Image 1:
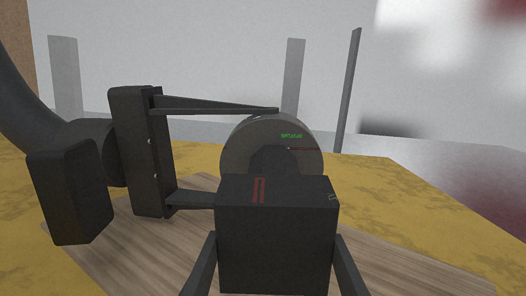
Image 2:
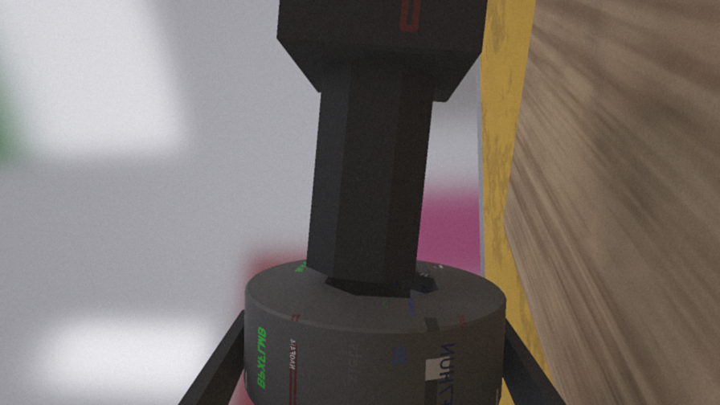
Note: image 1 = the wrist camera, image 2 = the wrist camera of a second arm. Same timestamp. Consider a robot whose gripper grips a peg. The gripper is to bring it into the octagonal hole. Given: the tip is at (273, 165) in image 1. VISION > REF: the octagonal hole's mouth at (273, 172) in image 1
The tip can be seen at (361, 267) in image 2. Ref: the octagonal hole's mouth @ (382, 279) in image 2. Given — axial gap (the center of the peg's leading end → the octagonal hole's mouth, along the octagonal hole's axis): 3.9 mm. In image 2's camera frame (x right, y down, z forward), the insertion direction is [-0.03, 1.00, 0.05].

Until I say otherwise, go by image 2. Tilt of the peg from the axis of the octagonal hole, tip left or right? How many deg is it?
4° left
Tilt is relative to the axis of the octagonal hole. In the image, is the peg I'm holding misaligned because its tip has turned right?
No
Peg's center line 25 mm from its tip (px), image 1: (273, 182)
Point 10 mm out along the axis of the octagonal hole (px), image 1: (273, 177)
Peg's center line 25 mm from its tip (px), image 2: (368, 193)
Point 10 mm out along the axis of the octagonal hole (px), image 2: (383, 250)
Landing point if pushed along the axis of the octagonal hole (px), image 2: (360, 278)
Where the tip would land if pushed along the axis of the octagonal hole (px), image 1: (273, 164)
